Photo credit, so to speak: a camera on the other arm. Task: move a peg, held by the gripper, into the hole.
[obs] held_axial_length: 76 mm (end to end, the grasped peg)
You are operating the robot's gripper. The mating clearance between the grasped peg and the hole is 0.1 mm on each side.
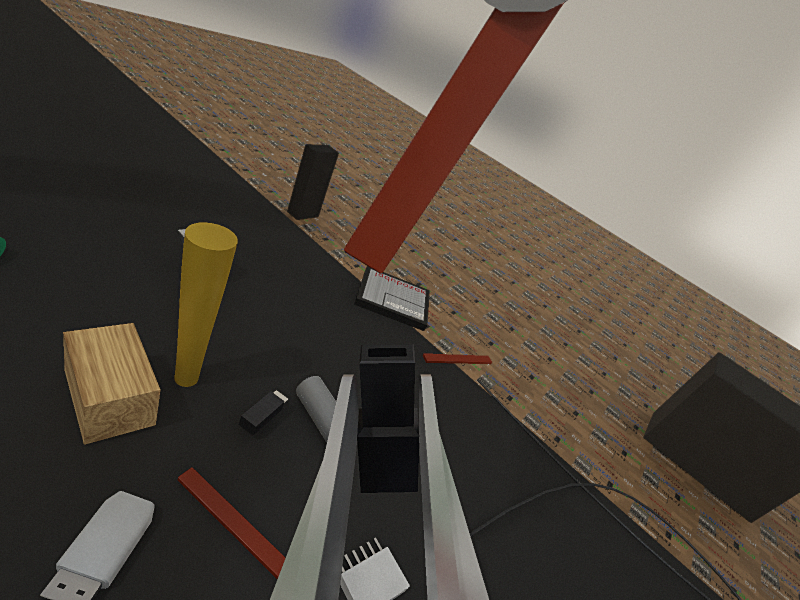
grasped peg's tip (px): (362, 261)
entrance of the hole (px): (387, 352)
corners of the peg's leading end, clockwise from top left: (344, 247), (381, 270), (381, 275), (342, 251)
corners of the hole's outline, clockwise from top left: (368, 348), (406, 347), (406, 356), (367, 357)
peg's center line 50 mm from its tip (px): (517, 23)
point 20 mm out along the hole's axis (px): (386, 278)
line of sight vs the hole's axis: 53°
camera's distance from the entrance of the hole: 10.9 cm
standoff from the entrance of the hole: 26.0 mm
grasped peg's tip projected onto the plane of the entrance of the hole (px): (367, 362)
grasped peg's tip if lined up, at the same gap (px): (385, 253)
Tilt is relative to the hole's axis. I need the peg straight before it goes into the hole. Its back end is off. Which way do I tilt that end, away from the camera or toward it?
Toward the camera.
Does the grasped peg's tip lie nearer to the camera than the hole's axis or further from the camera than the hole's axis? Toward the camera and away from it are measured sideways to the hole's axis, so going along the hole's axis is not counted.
nearer
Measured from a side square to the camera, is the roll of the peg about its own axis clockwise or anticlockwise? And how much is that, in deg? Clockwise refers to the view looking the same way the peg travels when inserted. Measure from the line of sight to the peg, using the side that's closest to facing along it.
anticlockwise, 6°
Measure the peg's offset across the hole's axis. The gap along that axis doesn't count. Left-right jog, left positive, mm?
-4.8 mm
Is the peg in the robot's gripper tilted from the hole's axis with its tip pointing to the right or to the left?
left
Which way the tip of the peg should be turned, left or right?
It should be turned to the right.
